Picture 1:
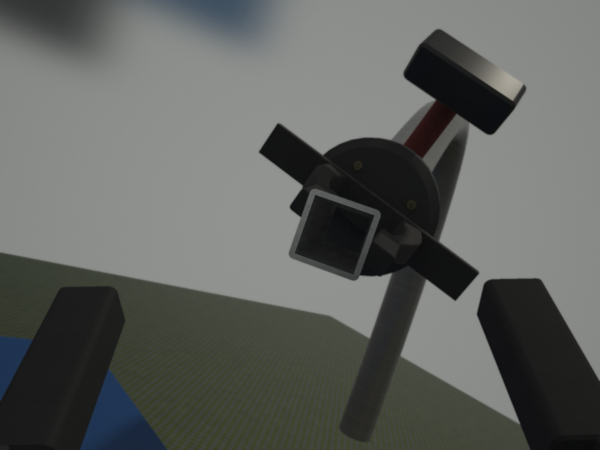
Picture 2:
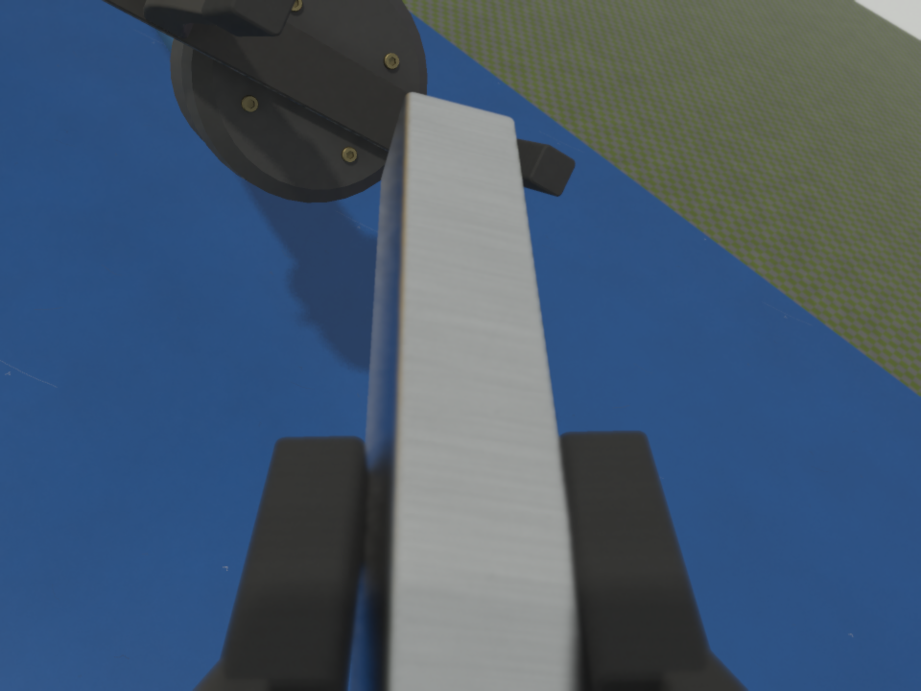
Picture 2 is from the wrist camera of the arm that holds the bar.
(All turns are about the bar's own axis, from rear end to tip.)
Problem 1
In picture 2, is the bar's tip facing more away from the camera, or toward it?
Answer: away

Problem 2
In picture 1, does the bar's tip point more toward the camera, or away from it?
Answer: toward

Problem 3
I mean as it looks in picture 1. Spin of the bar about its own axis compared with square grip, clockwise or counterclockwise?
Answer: counterclockwise
